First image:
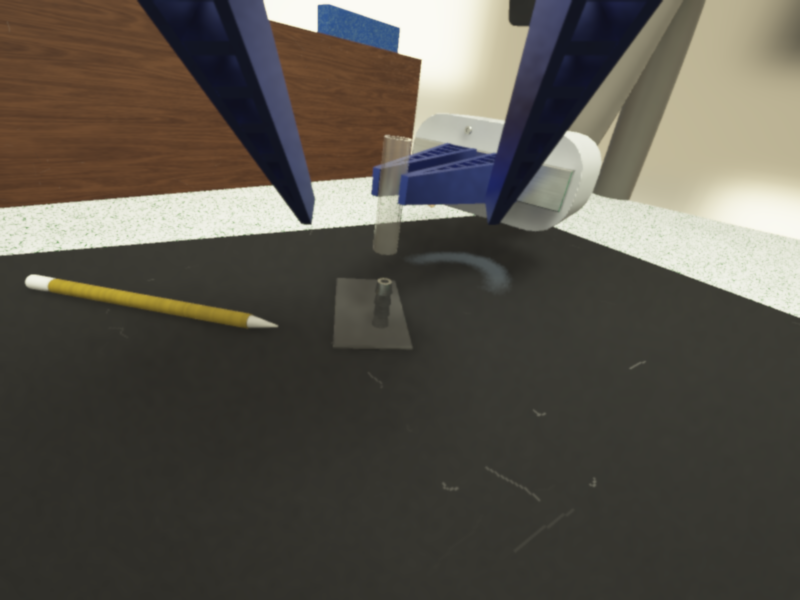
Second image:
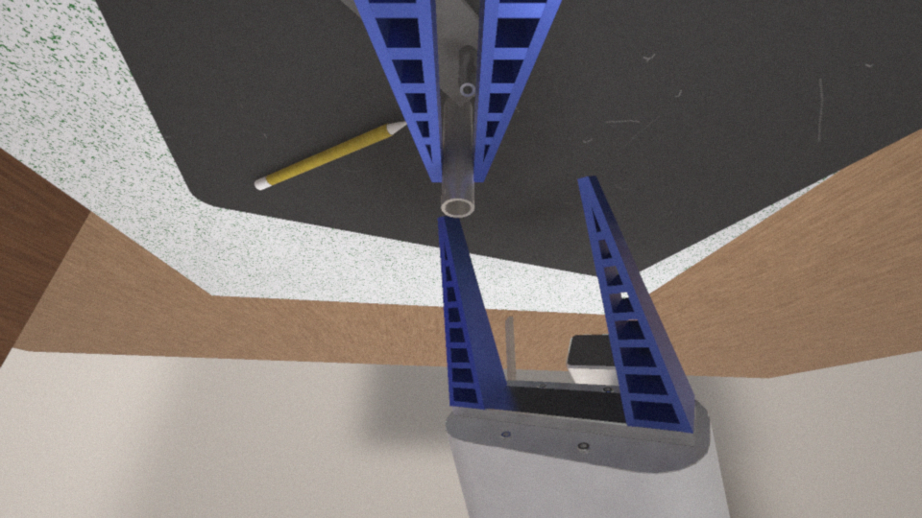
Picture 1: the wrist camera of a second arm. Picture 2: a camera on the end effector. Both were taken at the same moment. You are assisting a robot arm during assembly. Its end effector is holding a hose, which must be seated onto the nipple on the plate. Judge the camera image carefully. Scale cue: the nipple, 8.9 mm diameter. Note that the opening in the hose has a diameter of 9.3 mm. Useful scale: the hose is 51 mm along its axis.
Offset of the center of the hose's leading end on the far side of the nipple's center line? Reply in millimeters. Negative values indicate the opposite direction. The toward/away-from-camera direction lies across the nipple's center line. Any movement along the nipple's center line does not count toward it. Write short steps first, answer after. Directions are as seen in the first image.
The first image: leading end at (384, 250), nipple at (384, 281)
The second image: leading end at (457, 106), nipple at (467, 90)
Let g be the gap along the axis, d the offset away from the first image's camera, and s the offset to the right in the first image
s ≈ -1.6 mm
In the first image it looks 14.8 mm out along the axis: 0.9 g + 0.43 d = 14.8
In the second image it looks 6.3 mm out along the axis: 0.62 g - 0.64 d - 0.45 s = 6.3
Solving: g = 14.1 mm, d = 4.9 mm
=> 4.9
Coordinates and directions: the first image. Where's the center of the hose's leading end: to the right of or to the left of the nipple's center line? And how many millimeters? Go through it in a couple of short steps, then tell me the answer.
Leading end at (384, 250), nipple at (384, 281)
Gap along the axis ≈ 14.1 mm
Pushed straight on, it lands at (382, 276)
Its miss has a component of 3.1 px to the left
Scale that way ≈ 2.01 px/mm
Offset = 3.1 / 2.01 = 1.5 mm
=> 1.5 mm left
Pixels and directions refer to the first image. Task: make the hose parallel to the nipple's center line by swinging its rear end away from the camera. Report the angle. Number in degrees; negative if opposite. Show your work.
If it were straight, the hose would be seen about 69° from end-on
It's seen about 69° from end-on
Its rear end leans 69 - 69 = 0°
=> 0
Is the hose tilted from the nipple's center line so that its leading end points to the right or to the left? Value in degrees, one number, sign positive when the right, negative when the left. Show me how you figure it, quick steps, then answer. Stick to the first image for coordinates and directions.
Leading end at (384, 250)
50 mm back along its center line: (397, 140)
If it were straight, that would be at (395, 139)
The difference has a component of 1.8 px to the right
At about 2.37 px/mm, that's 1.8 / 2.37 = 0.8 mm
Its rear end leans asin(0.8 / 50) = 1° that way, so its leading end points to the left
=> -1
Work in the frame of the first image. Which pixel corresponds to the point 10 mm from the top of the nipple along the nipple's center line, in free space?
(386, 262)
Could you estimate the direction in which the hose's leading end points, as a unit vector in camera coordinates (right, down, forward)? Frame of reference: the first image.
[-0.13, 0.87, 0.48]
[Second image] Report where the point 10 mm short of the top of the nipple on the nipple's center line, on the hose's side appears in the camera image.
(467, 105)
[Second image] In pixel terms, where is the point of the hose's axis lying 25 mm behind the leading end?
(457, 152)
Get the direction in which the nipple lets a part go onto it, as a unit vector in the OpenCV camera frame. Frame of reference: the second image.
[0.02, -0.89, 0.46]
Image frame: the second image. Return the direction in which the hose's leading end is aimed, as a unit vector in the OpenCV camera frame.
[0.00, -0.89, 0.46]
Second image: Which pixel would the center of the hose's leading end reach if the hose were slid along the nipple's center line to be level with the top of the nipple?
(458, 83)
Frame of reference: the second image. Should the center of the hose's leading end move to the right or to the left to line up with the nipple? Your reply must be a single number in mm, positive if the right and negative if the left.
4.1
